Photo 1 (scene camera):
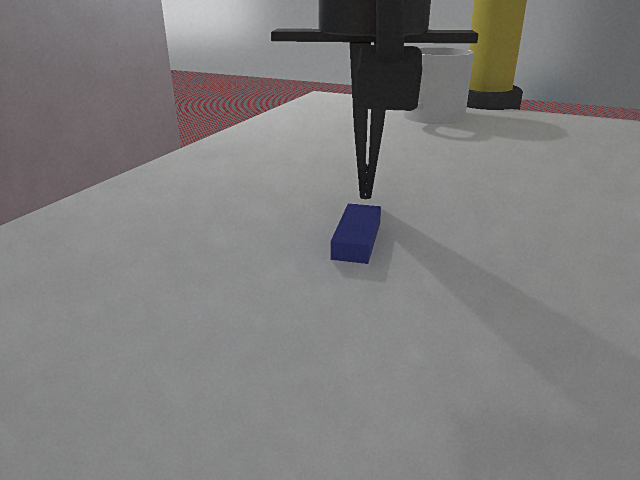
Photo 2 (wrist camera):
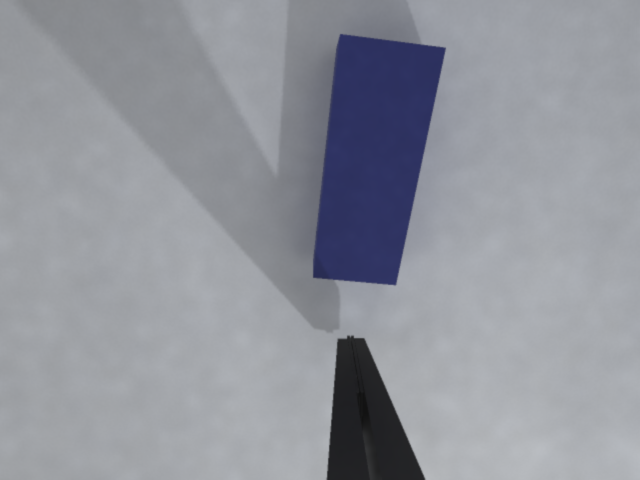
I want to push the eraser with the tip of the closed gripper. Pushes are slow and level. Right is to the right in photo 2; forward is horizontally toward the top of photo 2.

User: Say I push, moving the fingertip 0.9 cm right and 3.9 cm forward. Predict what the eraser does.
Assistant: It slides, and turns counterclockwise by about 10° (seen from above).

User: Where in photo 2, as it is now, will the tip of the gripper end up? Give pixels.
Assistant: [386, 237]

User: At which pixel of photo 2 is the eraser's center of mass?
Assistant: [367, 172]

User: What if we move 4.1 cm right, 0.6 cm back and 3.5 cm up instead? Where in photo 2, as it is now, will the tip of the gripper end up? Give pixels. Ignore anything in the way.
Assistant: [544, 476]
